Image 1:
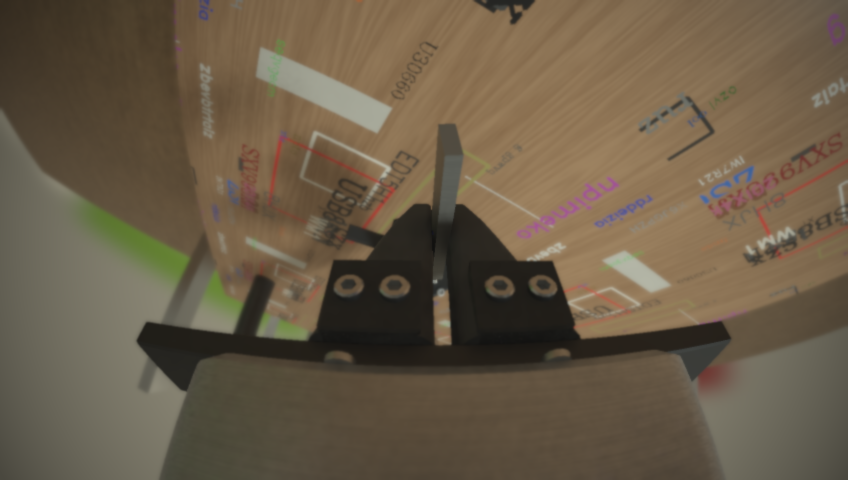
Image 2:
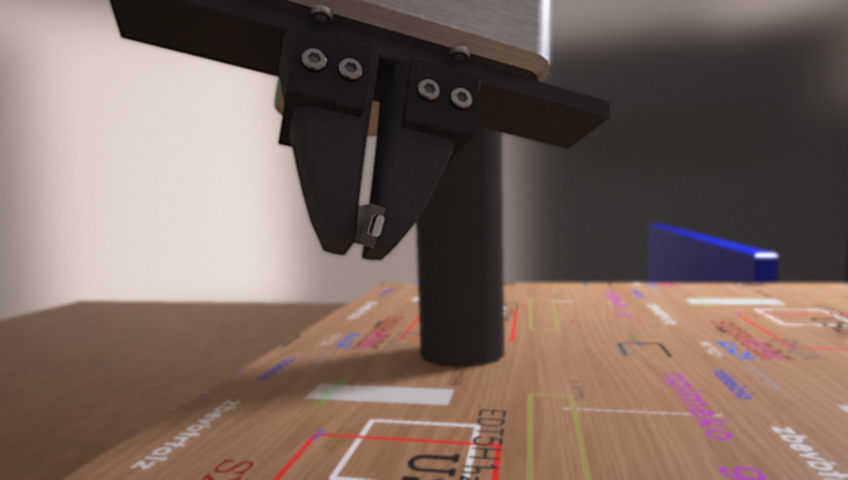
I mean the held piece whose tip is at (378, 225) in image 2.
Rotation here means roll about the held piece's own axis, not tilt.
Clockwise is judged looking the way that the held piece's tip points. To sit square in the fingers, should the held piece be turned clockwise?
Yes
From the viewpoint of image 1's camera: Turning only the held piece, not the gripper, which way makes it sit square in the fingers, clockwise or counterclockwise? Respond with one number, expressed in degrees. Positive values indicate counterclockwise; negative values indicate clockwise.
-6
